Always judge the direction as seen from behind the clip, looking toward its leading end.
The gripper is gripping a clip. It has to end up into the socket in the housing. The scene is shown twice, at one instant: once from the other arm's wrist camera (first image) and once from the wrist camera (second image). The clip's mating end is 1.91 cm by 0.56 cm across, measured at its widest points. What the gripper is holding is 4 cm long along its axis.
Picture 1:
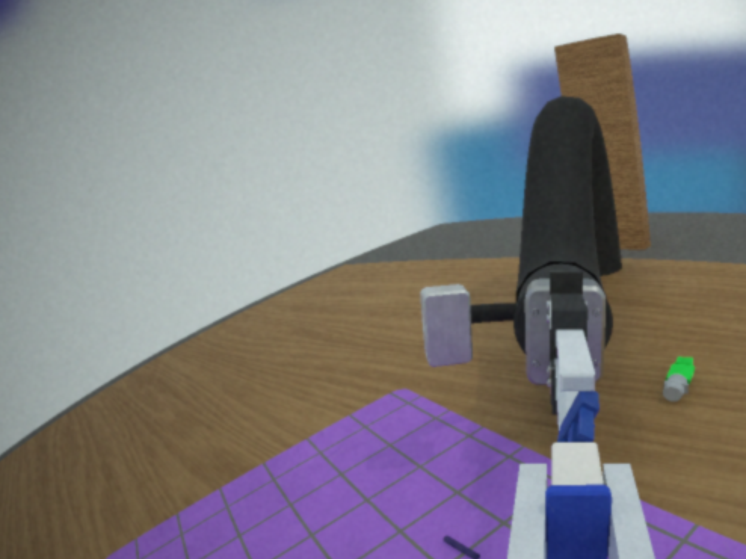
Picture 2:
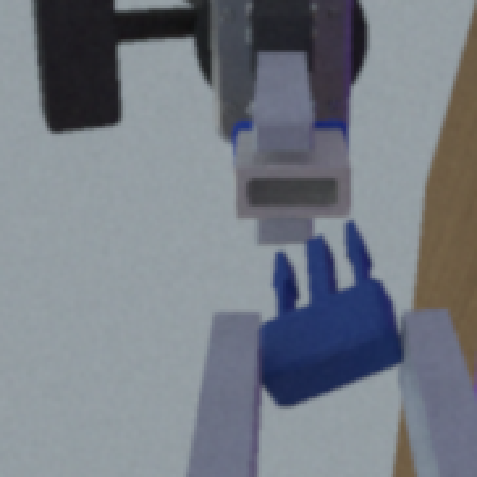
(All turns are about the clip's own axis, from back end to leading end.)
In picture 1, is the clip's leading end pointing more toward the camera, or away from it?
Toward
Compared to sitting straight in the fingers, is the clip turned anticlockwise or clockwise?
Anticlockwise
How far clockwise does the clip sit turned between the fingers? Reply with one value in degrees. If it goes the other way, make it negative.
-25
